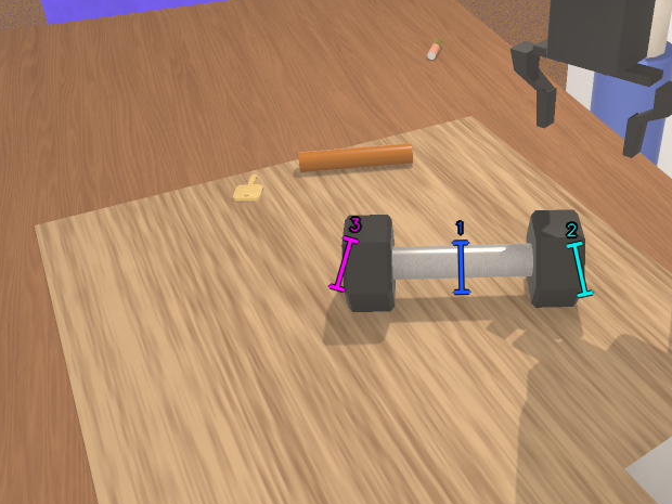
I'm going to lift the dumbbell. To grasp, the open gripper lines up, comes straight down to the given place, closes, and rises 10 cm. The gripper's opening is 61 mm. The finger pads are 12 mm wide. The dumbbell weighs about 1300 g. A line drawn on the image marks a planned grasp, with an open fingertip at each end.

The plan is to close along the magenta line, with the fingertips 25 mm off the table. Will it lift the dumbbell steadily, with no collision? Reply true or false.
false
